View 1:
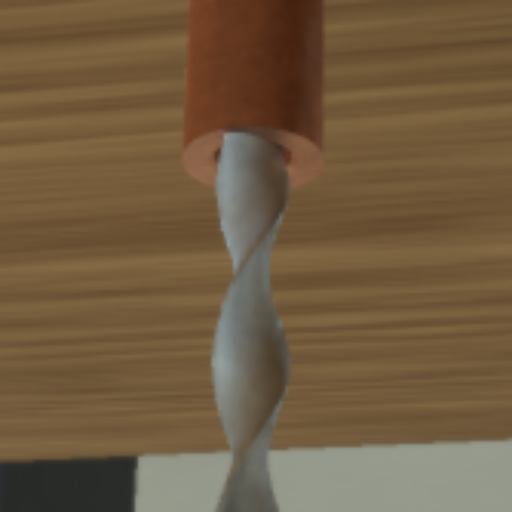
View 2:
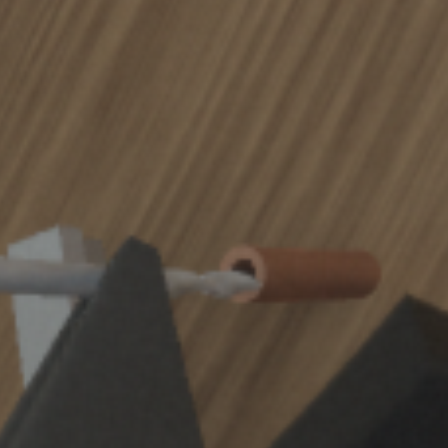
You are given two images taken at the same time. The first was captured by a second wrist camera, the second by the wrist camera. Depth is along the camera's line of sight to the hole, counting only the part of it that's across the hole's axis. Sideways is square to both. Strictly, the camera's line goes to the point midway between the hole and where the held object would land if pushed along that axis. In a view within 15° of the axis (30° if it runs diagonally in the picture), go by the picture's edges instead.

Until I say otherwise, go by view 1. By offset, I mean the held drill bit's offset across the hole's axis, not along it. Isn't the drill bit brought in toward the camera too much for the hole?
Yes

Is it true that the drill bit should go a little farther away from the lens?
Yes
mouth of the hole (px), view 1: (253, 161)
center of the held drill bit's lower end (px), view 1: (253, 145)
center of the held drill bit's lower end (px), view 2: (249, 285)
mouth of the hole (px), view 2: (241, 274)
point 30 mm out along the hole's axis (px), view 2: (121, 268)
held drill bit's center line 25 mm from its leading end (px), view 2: (150, 283)
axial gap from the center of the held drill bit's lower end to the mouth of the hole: 0.2 mm
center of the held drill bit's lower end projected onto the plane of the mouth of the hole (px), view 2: (250, 285)
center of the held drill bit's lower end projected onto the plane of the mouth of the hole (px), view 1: (253, 143)
